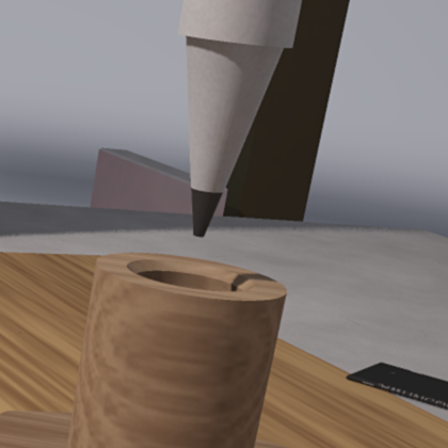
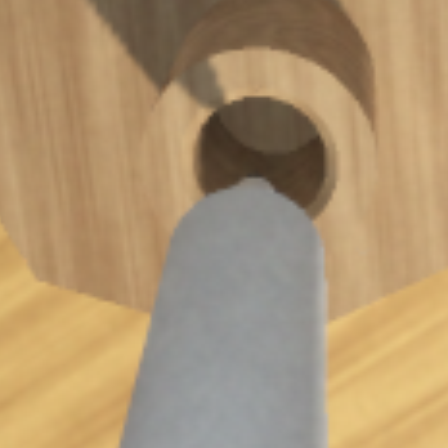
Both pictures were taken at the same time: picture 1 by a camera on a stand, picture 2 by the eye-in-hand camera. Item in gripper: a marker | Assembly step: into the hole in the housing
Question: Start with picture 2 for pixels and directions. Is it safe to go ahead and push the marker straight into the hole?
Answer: Yes. It's lined up and straight, so guide it straight in.
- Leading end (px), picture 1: [198, 235]
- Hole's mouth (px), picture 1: [190, 274]
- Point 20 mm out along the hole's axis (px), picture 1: [211, 161]
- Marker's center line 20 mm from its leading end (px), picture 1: [220, 119]
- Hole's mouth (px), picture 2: [259, 165]
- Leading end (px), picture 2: [256, 178]
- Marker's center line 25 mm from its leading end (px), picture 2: [249, 239]
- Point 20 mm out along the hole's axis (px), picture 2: [249, 210]
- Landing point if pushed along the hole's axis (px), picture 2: [259, 163]
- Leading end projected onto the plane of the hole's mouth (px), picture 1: [191, 275]
